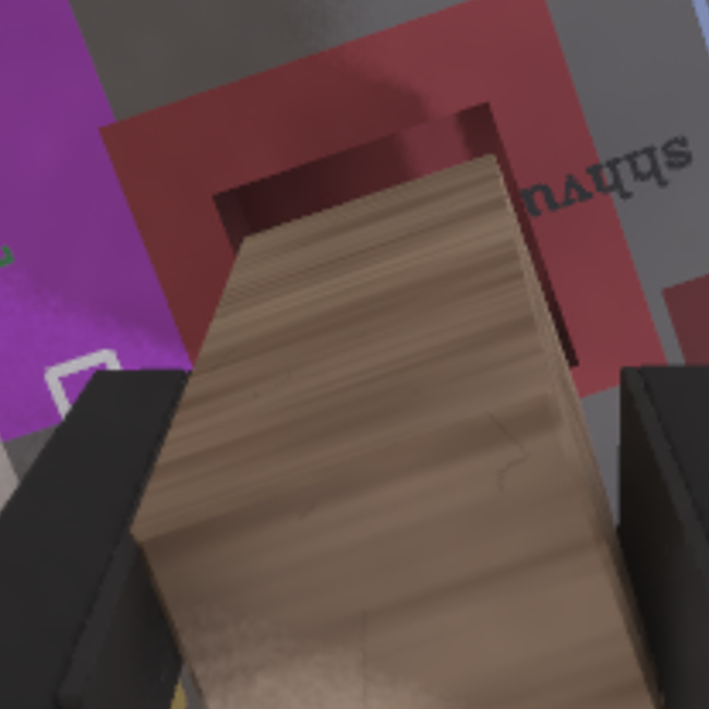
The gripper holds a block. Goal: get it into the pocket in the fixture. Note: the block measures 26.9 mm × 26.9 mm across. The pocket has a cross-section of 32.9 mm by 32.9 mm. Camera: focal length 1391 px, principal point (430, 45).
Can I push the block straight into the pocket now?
Yes. It's lined up and straight, so push it straight in.

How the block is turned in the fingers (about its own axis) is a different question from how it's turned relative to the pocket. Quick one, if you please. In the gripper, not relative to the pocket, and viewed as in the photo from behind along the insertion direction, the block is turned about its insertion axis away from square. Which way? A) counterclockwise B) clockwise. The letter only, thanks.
A

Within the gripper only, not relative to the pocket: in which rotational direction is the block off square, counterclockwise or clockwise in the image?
Counterclockwise
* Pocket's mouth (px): (397, 281)
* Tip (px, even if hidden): (412, 312)
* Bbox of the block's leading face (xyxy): [252, 158, 568, 461]
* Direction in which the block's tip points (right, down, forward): [-0.01, -0.16, 0.99]
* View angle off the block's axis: 20.3°
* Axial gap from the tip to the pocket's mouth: 14.2 mm
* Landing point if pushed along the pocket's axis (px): (413, 268)
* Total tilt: 0.6°
